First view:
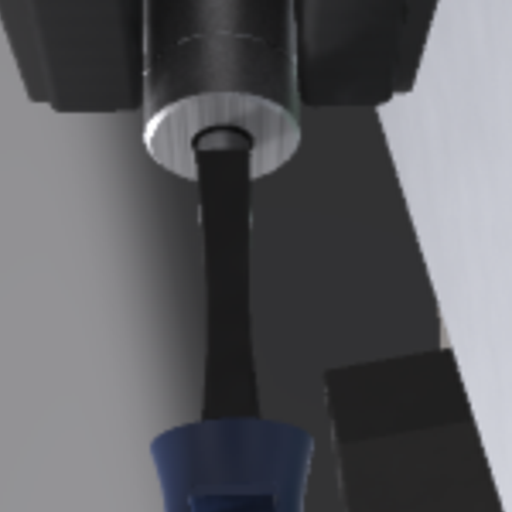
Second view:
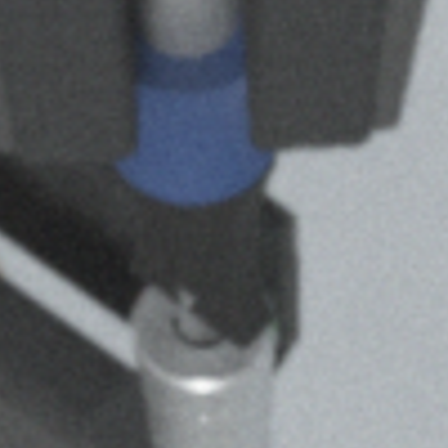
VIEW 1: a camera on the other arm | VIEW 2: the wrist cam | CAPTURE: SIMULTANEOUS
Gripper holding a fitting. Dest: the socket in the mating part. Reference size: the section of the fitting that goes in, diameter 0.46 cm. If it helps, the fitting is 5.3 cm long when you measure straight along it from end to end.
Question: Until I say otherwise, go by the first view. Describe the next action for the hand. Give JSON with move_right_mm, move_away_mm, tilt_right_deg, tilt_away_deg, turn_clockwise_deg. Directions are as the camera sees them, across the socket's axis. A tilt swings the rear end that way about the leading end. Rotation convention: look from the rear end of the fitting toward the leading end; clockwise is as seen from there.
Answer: {"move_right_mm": 0.0, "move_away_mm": 0.0, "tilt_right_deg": 0, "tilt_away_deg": 0, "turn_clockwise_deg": 0}
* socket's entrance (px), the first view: (222, 143)
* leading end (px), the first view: (222, 144)
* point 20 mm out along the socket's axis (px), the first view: (229, 355)
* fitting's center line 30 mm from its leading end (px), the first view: (233, 470)
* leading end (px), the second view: (203, 321)
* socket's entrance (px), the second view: (203, 322)
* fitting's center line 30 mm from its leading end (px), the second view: (192, 111)
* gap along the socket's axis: 0.2 mm
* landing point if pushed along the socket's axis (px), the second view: (203, 322)
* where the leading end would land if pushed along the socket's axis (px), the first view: (222, 143)
